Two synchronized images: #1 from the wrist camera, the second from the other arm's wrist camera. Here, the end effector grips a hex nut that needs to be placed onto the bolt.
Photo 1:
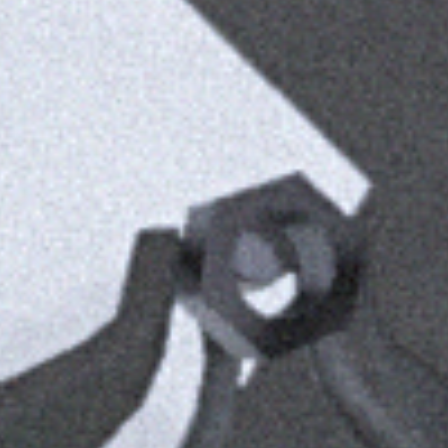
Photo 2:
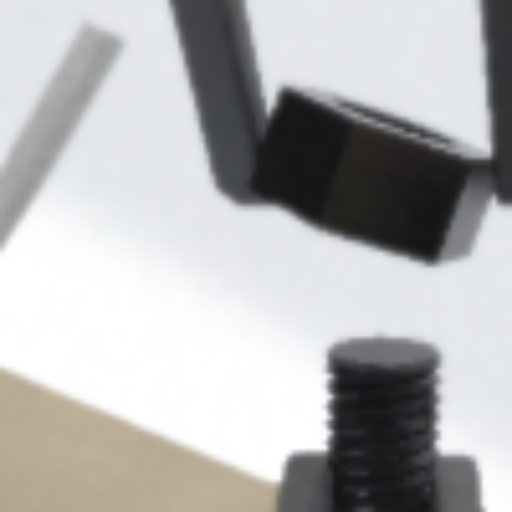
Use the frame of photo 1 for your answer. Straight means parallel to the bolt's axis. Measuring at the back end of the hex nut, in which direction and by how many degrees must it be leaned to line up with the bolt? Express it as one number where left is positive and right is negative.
+17.9°
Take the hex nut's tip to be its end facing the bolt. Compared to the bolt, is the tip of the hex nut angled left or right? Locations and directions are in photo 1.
Left.
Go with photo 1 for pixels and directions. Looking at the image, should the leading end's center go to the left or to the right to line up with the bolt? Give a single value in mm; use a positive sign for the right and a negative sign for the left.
1.5
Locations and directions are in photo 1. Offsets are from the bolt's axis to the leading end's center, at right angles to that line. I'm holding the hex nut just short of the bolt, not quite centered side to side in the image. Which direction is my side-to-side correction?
Rightward.
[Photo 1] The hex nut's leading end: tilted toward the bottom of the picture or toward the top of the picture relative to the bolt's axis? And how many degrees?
down, 2.9°
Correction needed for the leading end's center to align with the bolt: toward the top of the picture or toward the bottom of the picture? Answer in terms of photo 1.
up
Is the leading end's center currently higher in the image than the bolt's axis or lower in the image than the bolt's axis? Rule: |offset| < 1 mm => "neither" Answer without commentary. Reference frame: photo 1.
lower
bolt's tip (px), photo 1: [262, 240]
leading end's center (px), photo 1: [253, 267]
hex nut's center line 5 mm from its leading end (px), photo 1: [271, 265]
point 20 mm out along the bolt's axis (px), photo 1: [274, 236]
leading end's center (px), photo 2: [360, 226]
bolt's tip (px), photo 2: [383, 349]
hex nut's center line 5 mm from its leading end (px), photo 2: [381, 165]
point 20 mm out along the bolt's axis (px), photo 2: [387, 103]
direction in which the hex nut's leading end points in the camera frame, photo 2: [-0.34, 0.91, 0.22]
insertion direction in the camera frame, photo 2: [-0.03, 0.97, 0.25]
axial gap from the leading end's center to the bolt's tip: 10.6 mm
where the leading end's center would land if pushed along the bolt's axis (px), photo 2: [358, 357]
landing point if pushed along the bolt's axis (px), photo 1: [248, 267]
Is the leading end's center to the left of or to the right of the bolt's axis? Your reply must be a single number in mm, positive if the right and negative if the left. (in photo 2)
-2.0
